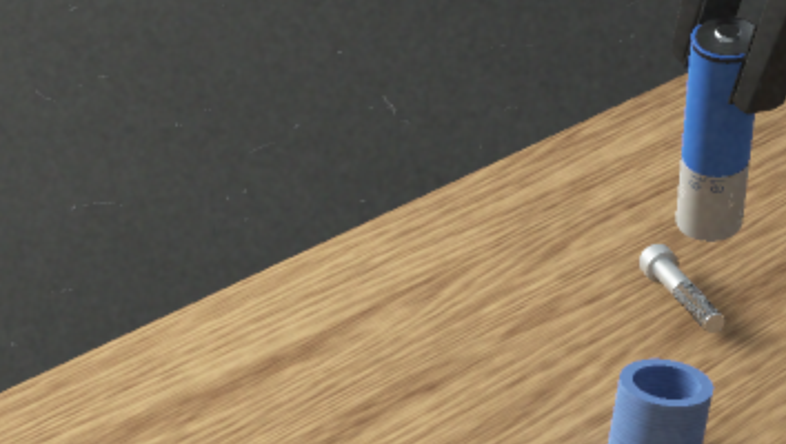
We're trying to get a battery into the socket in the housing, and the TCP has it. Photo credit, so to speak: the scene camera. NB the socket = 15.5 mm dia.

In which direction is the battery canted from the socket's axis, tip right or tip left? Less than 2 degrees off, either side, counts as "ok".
right

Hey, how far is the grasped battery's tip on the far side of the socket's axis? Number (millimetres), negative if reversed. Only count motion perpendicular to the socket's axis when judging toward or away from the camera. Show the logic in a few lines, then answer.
Tip at [709, 221], socket at [666, 382]
Gap along the axis ≈ 43.3 mm
Pushed straight in, it lands at [677, 389]
Its miss has a component of 5.4 px closer to the camera
Scale that way ≈ 2.13 px/mm
Offset = 5.4 / 2.13 = 2.5 mm
Answer: -2.5

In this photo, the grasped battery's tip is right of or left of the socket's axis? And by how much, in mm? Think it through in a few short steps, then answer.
Tip at [709, 221], socket at [666, 382]
Gap along the axis ≈ 43.3 mm
Pushed straight in, it lands at [677, 389]
Its miss has a component of 11.9 px right
Scale that way ≈ 4.43 px/mm
Offset = 11.9 / 4.43 = 2.7 mm
Answer: right, 2.7 mm

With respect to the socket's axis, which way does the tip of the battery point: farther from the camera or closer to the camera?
farther
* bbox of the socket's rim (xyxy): [632, 365, 700, 399]
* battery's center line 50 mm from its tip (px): [727, 35]
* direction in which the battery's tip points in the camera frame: [0.12, 0.68, 0.73]
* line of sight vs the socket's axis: 60 degrees
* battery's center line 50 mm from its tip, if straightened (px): [750, 6]
